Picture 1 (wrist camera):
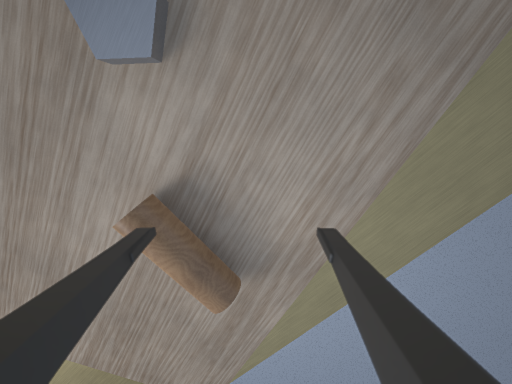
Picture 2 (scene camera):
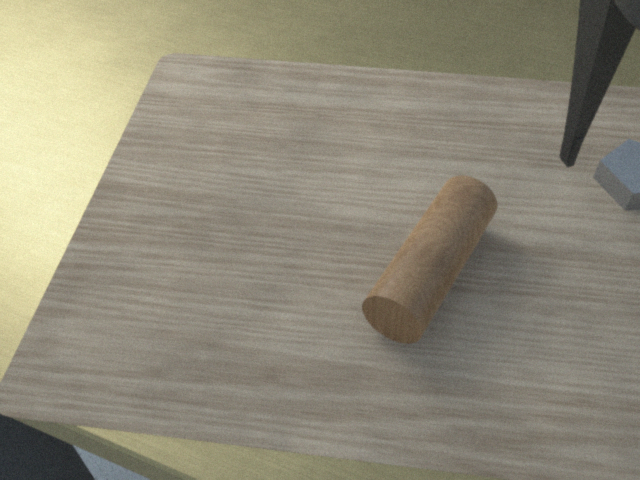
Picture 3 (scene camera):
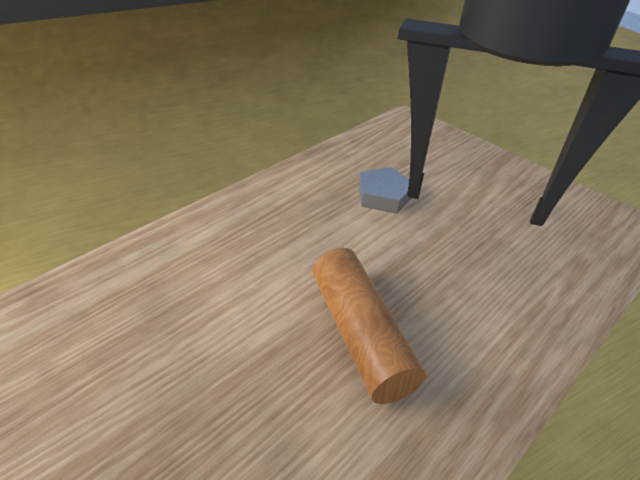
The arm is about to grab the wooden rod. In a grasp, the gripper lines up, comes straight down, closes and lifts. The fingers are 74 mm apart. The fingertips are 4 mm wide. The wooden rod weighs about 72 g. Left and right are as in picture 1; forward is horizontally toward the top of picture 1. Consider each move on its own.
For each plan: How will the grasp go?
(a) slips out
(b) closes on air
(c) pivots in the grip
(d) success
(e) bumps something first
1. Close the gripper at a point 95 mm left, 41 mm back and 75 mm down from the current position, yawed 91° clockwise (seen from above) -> a
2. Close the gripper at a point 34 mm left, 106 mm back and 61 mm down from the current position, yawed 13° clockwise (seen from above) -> a
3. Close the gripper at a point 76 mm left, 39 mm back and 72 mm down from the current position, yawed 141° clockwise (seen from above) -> d
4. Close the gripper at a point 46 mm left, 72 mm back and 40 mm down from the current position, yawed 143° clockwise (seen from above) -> b
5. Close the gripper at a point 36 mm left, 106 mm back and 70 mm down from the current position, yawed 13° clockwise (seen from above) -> a
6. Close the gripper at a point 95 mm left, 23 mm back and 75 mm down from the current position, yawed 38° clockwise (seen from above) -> e
